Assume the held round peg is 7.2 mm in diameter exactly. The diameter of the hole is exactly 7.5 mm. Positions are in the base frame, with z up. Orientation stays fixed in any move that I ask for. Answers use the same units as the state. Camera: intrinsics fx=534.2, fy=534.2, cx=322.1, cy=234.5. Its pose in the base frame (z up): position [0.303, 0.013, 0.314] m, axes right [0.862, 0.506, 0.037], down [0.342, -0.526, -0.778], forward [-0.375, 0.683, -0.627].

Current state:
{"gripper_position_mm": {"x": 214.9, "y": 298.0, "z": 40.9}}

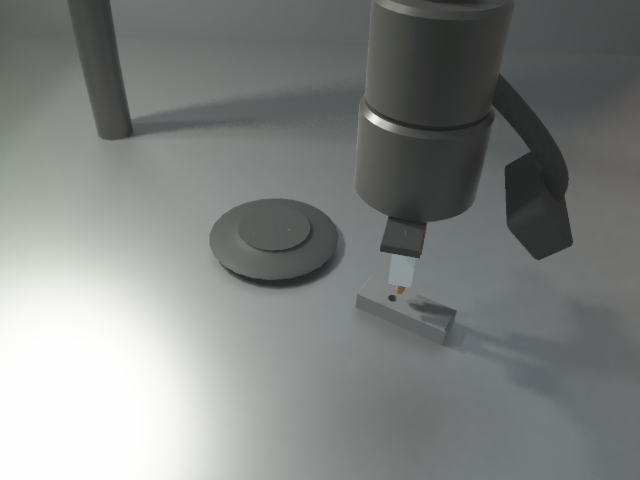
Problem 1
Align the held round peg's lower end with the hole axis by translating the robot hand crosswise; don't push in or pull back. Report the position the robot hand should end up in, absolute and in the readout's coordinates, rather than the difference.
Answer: {"x": 210.4, "y": 298.8, "z": 40.9}
